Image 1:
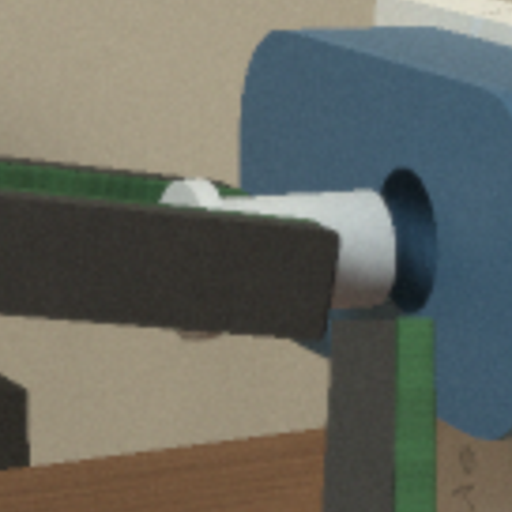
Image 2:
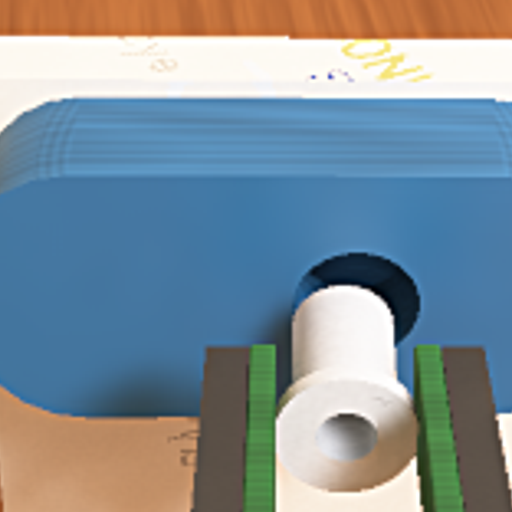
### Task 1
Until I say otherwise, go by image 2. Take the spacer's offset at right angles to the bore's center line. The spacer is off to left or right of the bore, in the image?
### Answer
Left
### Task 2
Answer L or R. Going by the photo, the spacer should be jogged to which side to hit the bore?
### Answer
R
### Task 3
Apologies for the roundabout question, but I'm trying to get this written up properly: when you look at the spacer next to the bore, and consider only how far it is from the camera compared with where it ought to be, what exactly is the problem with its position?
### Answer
It's too far from the camera
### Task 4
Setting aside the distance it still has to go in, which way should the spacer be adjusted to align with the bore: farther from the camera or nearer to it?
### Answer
Nearer
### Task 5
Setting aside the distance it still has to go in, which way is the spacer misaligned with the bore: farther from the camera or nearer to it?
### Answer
Farther
